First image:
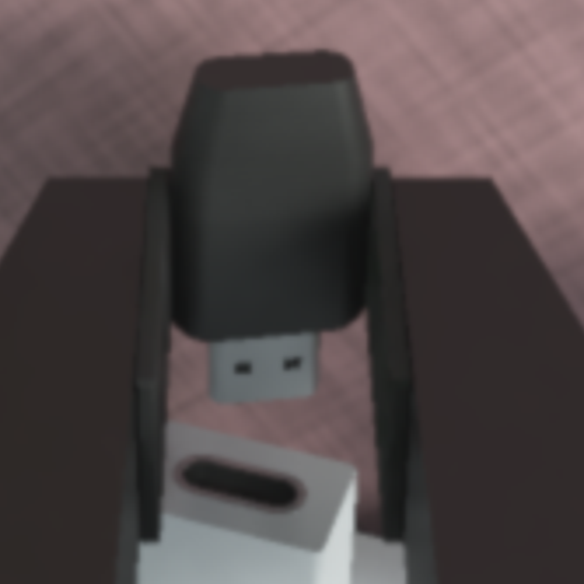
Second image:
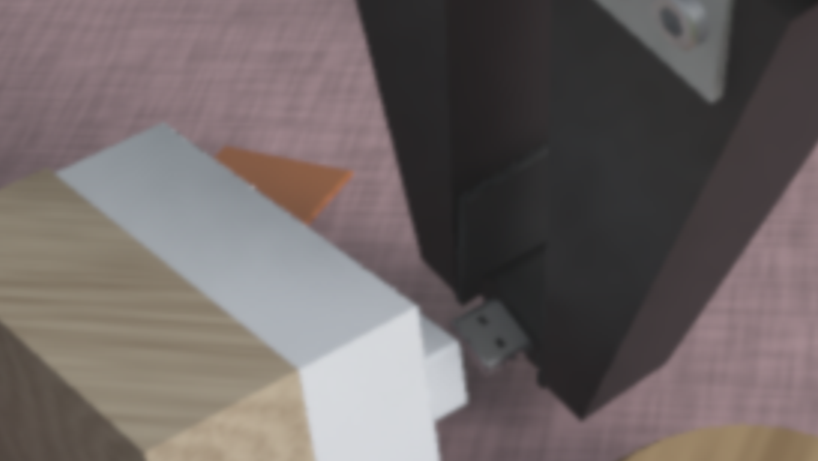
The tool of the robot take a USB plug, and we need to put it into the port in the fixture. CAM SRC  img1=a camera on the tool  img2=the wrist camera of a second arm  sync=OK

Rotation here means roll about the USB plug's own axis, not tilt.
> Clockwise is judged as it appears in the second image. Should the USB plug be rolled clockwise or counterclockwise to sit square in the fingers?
counterclockwise
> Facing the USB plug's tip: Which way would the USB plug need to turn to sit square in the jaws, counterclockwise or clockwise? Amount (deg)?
counterclockwise, 10 degrees
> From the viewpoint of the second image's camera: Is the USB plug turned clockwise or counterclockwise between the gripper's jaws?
clockwise
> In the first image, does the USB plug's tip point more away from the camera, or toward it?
away
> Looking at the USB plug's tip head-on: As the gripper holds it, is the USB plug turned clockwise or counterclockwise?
clockwise
